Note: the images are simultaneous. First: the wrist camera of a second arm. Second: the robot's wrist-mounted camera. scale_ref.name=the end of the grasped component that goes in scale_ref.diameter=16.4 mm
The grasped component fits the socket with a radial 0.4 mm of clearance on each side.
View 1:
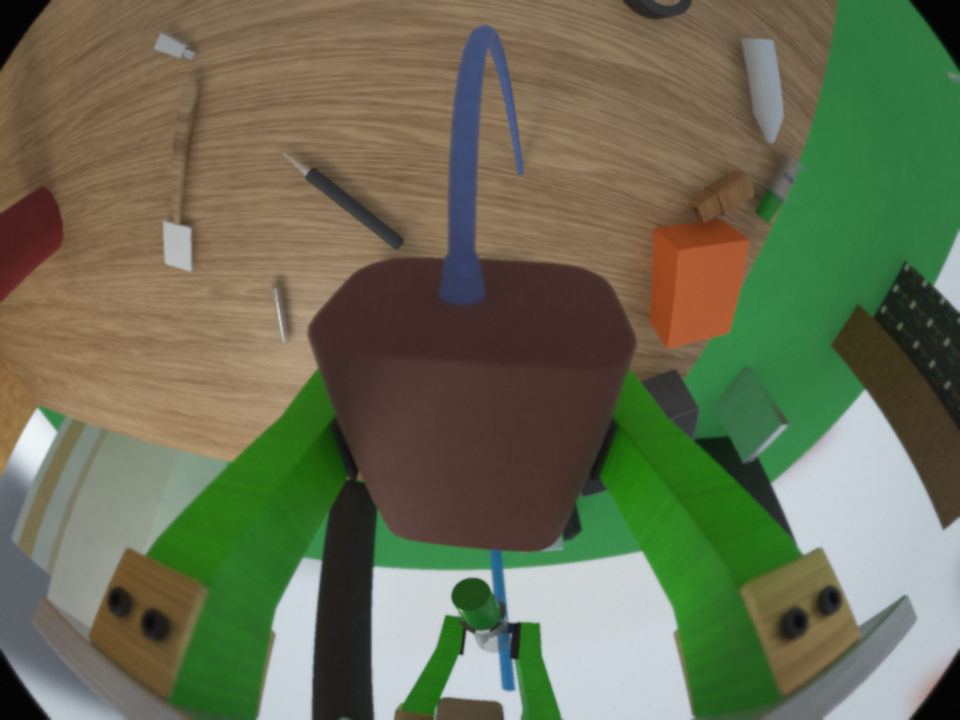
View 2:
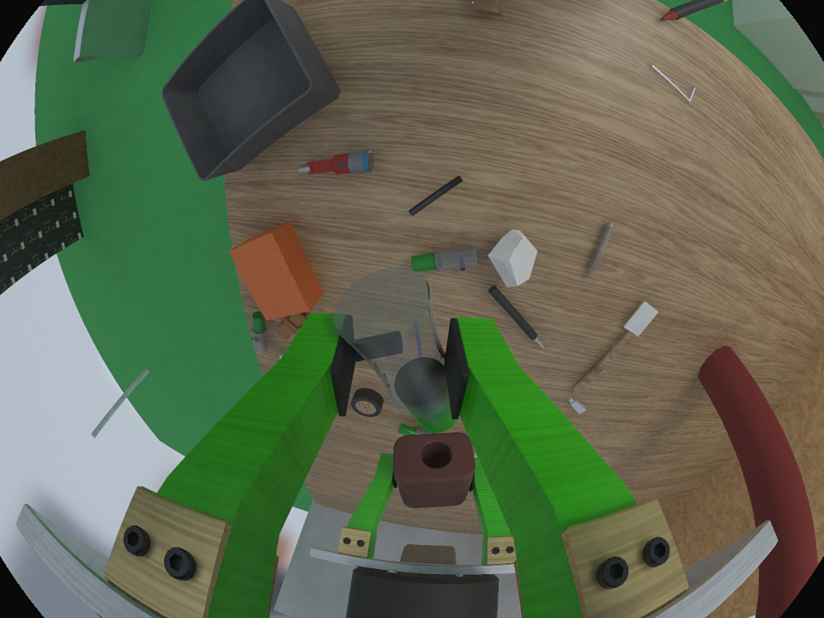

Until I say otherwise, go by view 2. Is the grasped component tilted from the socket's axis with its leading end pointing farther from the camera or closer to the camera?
farther

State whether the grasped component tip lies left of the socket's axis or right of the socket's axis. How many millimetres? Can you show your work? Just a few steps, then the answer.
Leading end at (438, 412), socket at (436, 454)
Gap along the axis ≈ 63.1 mm
Pushed straight in, it lands at (437, 474)
Its miss has a component of 0.9 px right
Scale that way ≈ 1.83 px/mm
Offset = 0.9 / 1.83 = 0.5 mm
Answer: right, 0.5 mm

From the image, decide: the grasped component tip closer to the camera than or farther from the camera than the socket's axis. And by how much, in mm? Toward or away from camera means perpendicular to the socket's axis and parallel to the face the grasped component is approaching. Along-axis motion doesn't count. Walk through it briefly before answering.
View 2: leading end at (438, 412), socket at (436, 454)
View 1: leading end at (470, 593), socket at (469, 493)
Let g be the gap along the axis, d the offset away from view 2's camera, and s the offset to the right in view 2
s ≈ 0.5 mm
In view 2 it looks 15.4 mm out along the axis: 0.42 g + 0.91 d = 15.4
In view 1 it looks 42.2 mm out along the axis: 0.5 g - 0.86 d - 0.07 s = 42.2
Solving: g = 63.3 mm, d = -12.3 mm
Answer: closer, 12.3 mm
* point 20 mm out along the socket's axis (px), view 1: (470, 524)
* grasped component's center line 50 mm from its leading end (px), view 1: (491, 629)
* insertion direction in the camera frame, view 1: [0.00, -0.79, -0.62]
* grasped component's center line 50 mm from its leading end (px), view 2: (394, 331)
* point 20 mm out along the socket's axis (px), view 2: (436, 437)
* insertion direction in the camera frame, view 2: [0.06, 0.80, 0.60]
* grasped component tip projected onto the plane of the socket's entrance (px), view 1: (465, 535)
